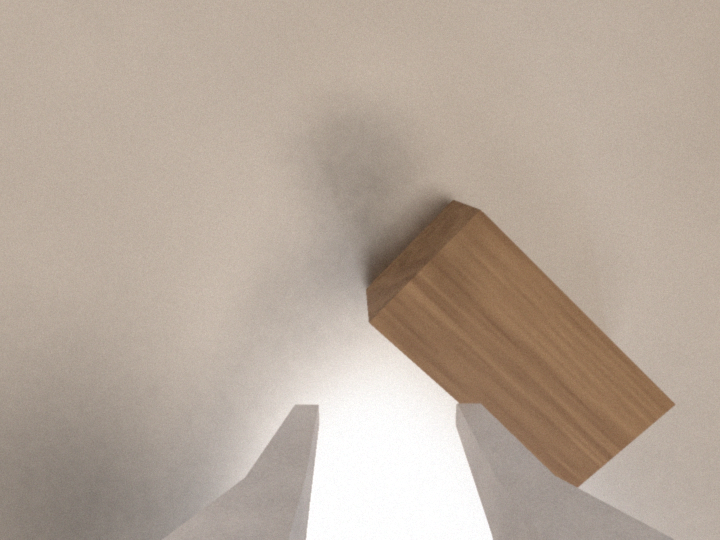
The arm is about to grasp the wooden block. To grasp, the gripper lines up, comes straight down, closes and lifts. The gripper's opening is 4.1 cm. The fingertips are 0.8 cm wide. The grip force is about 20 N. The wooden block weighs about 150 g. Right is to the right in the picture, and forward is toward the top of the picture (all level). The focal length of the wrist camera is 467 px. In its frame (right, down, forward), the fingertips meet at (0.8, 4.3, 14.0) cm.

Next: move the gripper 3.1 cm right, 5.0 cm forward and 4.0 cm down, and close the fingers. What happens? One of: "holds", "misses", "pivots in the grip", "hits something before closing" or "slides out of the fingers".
slides out of the fingers
